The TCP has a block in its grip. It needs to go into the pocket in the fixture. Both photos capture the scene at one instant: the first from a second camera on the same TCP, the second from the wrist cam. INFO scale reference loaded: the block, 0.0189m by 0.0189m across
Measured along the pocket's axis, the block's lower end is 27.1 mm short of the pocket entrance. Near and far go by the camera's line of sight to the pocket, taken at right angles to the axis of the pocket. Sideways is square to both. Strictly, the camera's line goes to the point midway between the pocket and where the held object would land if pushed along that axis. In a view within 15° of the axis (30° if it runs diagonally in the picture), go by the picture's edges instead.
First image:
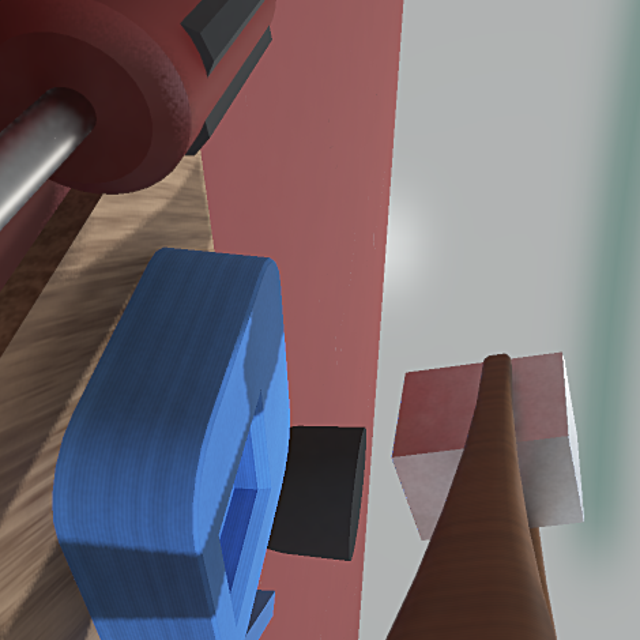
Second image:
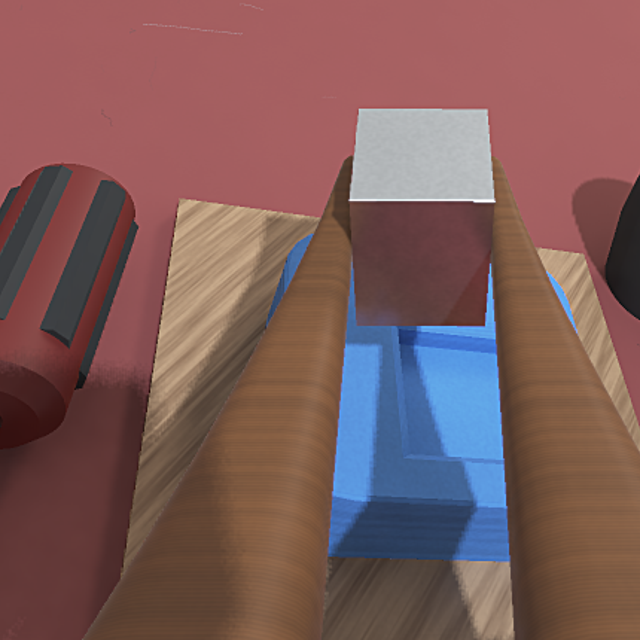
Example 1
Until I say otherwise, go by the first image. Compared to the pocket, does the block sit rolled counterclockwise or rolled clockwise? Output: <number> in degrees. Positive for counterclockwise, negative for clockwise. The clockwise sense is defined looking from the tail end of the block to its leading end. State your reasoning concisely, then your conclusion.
Across its leading end, its midline runs from [398, 412] to [426, 494]
Matched to the pocket, that would run from [397, 417] to [427, 489]
So it's rolled about 6° clockwise
So: -6
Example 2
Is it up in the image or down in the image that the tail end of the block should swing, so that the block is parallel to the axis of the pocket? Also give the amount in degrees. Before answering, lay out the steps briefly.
Leading end at [413, 455]
20 mm back along its center line: [536, 440]
If it were straight, that would be at [536, 464]
The difference has a component of 22.5 px up in the image
At about 6.3 px/mm, that's 22.5 / 6.3 = 3.6 mm
Its tail end leans asin(3.6 / 20) = 10° that way, so its leading end points down in the image
So: Down, 10°
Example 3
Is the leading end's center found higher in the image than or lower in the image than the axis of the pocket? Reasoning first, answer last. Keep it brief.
Leading end at [413, 455], pocket at [248, 508]
Gap along the axis ≈ 27.1 mm
Pushed straight in, it lands at [238, 442]
Its miss has a component of 64.7 px up in the image
Scale that way ≈ 6.26 px/mm
Offset = 64.7 / 6.26 = 10.3 mm
So: Higher
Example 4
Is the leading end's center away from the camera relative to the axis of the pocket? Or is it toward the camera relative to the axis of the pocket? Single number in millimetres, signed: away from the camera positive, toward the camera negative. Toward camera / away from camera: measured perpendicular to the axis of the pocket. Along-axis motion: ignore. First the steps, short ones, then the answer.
The first image: leading end at [413, 455], pocket at [248, 508]
The second image: leading end at [421, 276], pocket at [473, 386]
Let g be the gap along the axis, d the offset away from the first image's camera, and s the offset downward in the first image
s ≈ -10.3 mm
In the first image it looks 23.8 mm out along the axis: 0.98 g + 0.18 d + 0.01 s = 23.8
In the second image it looks 9.7 mm out along the axis: 0.65 g + 0.71 d - 0.28 s = 9.7
Solving: g = 27.2 mm, d = -15.3 mm
So: -15.3
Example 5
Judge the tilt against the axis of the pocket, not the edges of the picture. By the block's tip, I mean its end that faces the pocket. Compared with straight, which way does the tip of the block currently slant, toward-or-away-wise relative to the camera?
Away from the camera
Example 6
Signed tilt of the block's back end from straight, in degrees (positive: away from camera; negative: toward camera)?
-14°
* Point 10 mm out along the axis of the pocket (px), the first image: [308, 511]
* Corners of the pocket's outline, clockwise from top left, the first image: [259, 406], [268, 490], [238, 611], [223, 530]
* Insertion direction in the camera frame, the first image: [-0.99, -0.09, -0.12]
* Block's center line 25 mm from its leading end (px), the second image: [422, 156]
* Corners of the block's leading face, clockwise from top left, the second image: [364, 230], [479, 231], [485, 326], [356, 326]
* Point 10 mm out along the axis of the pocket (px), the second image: [492, 352]
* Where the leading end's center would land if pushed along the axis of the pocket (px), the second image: [373, 379]
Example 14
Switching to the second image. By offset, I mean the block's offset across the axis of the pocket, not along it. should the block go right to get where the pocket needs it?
yes
